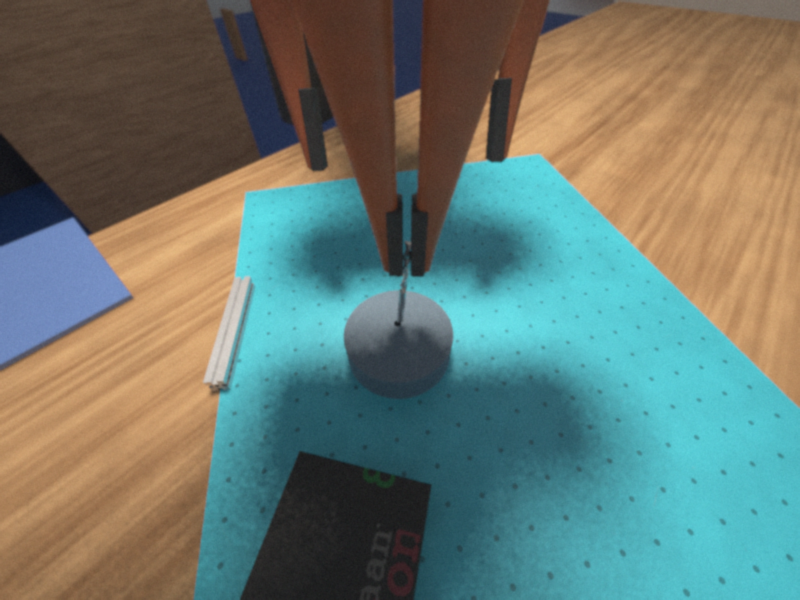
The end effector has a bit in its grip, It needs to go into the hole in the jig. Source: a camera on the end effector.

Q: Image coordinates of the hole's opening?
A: (397,323)

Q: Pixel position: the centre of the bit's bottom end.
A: (399,320)

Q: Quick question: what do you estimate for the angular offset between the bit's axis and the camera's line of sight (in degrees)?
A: 36

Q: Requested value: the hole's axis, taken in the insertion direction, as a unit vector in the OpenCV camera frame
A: [0.01, 0.64, 0.77]

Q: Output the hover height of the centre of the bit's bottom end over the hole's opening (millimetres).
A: 4

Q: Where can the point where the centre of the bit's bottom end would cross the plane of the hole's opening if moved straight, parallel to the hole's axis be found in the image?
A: (400,325)

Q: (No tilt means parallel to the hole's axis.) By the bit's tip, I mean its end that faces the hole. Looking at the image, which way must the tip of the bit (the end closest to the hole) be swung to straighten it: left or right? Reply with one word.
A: right

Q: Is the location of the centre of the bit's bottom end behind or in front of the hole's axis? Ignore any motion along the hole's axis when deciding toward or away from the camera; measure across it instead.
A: in front

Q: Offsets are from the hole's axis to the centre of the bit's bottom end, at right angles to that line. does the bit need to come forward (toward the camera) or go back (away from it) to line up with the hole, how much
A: back, 1 mm

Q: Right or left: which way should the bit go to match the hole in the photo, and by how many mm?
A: Left, 1 mm

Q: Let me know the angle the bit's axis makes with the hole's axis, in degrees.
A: 4
